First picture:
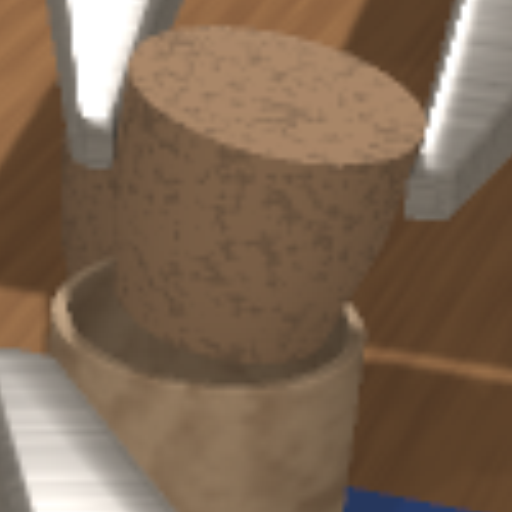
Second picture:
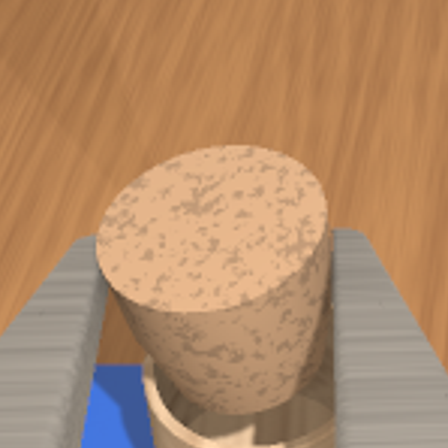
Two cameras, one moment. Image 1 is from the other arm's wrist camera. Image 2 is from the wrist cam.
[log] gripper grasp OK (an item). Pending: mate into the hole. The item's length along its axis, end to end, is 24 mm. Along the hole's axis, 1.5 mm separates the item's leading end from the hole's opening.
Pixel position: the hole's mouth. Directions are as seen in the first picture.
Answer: (208,316)
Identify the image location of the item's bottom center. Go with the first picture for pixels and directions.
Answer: (220,307)
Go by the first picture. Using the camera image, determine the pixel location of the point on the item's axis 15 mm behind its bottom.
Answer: (255,175)
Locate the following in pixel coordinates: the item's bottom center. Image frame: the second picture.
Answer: (247,350)
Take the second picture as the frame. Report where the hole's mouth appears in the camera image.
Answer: (257,361)
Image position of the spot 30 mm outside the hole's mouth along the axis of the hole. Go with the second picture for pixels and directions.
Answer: (244,199)
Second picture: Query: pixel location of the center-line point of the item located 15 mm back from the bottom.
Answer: (225,274)
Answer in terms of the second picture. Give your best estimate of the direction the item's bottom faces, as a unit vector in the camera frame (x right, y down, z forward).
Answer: [0.13, 0.73, 0.67]
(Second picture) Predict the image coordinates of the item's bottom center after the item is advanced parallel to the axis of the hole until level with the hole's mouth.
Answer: (248,357)
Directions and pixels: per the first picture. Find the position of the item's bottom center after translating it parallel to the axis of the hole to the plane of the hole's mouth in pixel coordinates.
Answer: (219,321)
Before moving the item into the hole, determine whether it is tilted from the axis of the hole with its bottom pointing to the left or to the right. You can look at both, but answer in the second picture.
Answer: Right
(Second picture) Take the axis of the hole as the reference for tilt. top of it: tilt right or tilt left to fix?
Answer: right
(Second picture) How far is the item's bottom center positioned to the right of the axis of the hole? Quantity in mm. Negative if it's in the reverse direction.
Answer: -1.2
